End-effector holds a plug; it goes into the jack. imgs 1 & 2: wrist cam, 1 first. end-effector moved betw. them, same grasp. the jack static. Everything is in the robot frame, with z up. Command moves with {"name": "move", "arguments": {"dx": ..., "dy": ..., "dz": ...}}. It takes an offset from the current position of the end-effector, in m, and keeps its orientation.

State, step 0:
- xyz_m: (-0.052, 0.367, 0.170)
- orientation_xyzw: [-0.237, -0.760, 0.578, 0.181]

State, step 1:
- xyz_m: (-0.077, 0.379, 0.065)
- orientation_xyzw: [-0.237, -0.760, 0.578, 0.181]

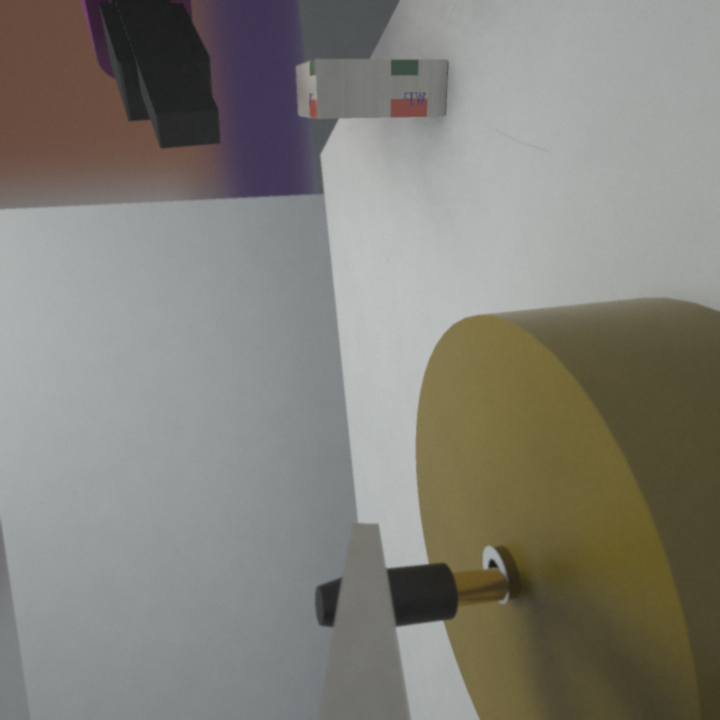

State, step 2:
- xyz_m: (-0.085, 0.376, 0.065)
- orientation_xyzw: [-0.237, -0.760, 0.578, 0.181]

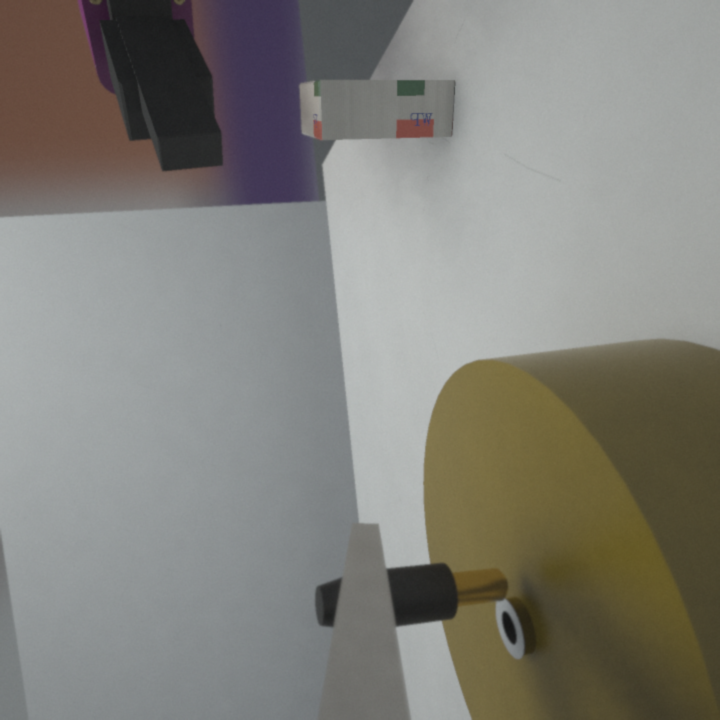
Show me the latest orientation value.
[-0.237, -0.760, 0.578, 0.181]
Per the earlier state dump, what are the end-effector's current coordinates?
(-0.085, 0.376, 0.065)
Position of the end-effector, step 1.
(-0.077, 0.379, 0.065)
